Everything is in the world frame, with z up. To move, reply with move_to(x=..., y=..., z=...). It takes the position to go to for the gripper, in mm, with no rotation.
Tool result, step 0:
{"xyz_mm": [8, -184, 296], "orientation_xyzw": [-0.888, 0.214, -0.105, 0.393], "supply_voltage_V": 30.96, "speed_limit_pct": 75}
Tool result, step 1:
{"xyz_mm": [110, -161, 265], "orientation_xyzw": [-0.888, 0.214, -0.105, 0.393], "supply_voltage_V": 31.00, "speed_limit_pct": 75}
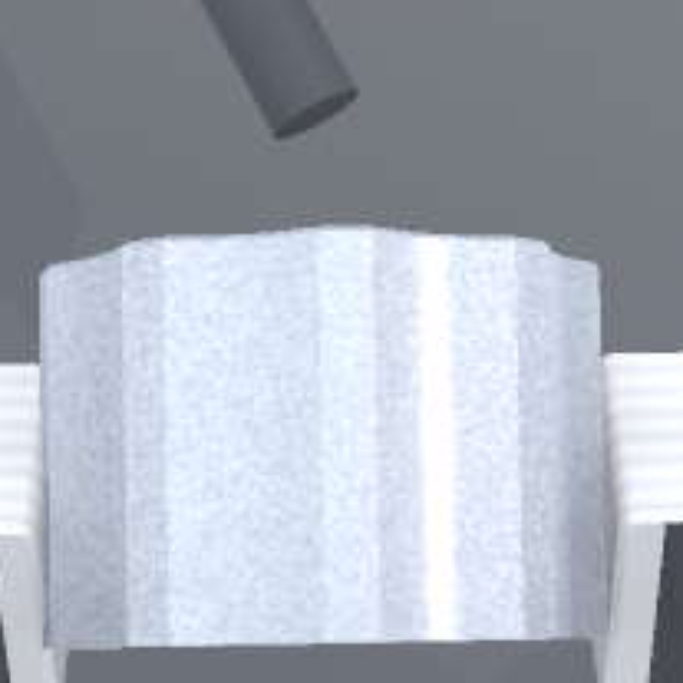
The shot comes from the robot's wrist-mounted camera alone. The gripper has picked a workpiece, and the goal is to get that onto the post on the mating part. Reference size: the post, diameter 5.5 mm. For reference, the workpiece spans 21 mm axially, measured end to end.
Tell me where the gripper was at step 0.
[8, -184, 296]
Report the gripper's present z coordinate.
265 mm
